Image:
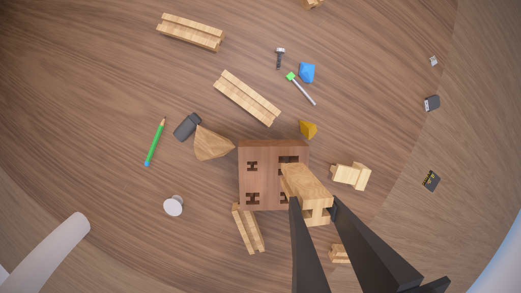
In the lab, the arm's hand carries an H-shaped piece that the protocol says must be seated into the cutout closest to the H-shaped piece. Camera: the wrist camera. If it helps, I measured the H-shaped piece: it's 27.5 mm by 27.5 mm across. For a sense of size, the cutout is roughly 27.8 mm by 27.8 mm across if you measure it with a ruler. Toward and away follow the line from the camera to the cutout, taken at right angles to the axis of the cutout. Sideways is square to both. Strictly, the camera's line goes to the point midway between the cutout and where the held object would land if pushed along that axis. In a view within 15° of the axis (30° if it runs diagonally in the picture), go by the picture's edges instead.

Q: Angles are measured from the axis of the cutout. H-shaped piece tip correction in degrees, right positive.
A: 3

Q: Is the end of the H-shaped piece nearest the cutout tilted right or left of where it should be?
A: left

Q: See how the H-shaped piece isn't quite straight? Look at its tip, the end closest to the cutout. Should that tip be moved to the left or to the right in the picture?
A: Right

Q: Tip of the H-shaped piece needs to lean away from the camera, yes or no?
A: Yes

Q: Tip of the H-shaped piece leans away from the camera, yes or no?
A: No
